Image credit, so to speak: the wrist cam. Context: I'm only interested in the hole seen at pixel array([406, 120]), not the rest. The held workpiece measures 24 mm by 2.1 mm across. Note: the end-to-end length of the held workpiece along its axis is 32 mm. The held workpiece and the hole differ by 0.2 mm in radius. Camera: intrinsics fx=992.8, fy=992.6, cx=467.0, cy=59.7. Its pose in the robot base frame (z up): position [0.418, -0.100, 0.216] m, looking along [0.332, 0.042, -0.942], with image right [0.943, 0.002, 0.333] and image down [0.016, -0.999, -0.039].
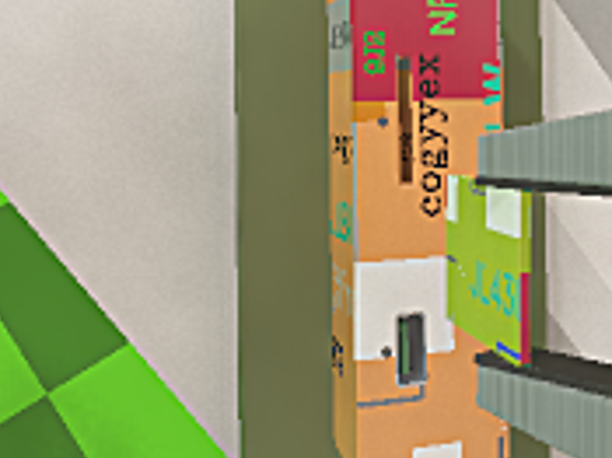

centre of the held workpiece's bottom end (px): [451, 245]
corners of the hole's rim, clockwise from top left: [399, 57], [411, 57], [414, 184], [401, 185]
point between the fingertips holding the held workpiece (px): [494, 266]
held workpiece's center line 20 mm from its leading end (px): [493, 264]
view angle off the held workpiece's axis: 20°
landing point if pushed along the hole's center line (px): [411, 228]
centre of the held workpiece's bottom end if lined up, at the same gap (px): [445, 123]
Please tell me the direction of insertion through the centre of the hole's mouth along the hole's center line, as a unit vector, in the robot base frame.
[0.00, 0.00, -1.00]
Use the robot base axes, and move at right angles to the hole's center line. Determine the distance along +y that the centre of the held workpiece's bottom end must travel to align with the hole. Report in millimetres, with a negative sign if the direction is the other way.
21
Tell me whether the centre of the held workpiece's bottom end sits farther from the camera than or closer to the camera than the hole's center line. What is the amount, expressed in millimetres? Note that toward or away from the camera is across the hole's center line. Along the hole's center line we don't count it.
6 mm farther
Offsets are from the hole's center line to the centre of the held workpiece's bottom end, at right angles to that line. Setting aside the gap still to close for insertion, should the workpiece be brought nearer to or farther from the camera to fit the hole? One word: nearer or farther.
nearer
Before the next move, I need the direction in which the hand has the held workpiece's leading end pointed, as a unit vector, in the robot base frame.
[0.00, 0.00, -1.00]
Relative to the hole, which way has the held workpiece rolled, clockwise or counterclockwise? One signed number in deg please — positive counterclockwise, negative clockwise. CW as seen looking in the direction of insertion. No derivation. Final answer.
-2
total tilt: 0°
